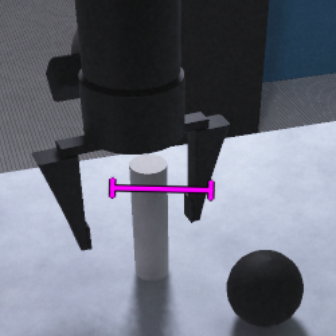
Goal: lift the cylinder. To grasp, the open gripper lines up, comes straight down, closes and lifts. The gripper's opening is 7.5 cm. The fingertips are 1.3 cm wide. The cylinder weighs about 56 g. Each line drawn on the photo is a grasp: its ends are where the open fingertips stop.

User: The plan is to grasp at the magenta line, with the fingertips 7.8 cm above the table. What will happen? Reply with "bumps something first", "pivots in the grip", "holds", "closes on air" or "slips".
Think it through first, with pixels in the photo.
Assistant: Open fingertips: [112, 187] and [210, 190]
Way in: clear.
The fingers overlap it by 2.4 cm from their tips.
Width at the pads: 2.9 cm
Once gripped, the pads press on it about 5° from head-on.
Weight: about 56 g
Center of mass: [150, 220], 0.3 cm horizontally from the middle of where it's gripped
The pads can hold that.
Answer: holds
